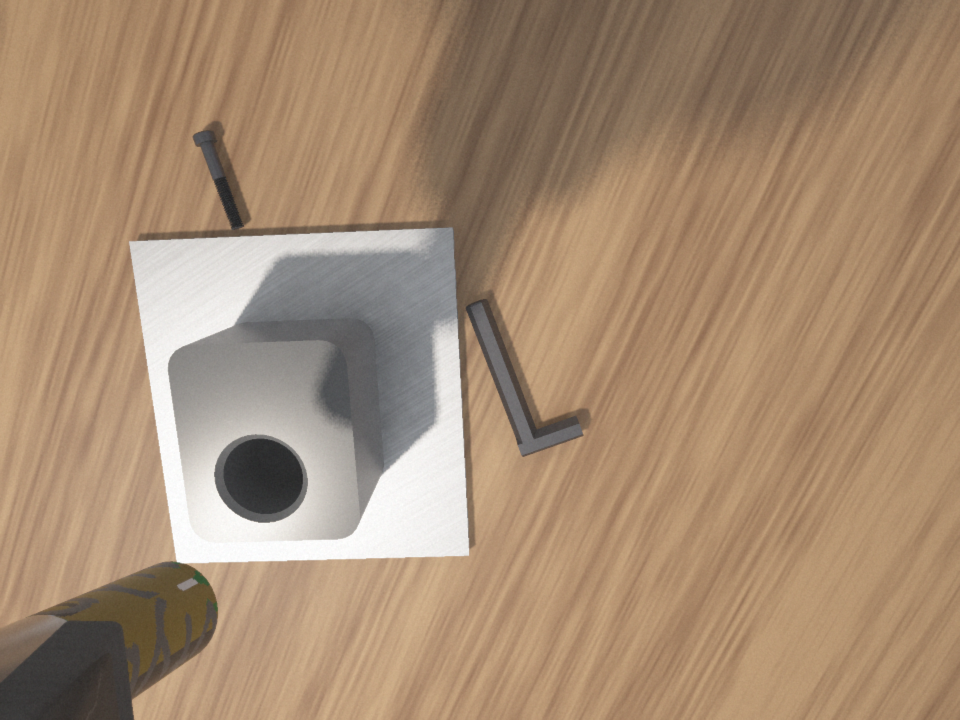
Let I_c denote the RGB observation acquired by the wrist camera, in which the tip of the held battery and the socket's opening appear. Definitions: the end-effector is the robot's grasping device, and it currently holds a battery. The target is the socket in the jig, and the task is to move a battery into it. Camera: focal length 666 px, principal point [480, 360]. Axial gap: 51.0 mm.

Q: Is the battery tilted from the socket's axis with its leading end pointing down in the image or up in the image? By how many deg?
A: Down, 14.7°
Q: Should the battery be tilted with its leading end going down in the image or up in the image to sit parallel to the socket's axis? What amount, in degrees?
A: Up, 14.7°
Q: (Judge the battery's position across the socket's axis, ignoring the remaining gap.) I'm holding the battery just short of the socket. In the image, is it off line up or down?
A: down
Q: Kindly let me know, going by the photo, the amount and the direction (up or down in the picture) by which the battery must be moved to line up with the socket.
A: Up, 5 mm
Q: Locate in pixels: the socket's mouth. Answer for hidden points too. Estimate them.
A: [260, 479]
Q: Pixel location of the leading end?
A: [172, 610]
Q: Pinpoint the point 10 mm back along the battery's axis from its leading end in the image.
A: [137, 629]
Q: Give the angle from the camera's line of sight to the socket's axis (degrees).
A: 29.3°
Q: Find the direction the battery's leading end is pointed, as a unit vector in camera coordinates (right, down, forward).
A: [0.14, 0.05, 0.99]
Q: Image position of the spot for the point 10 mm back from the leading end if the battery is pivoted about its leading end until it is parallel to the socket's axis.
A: [144, 644]
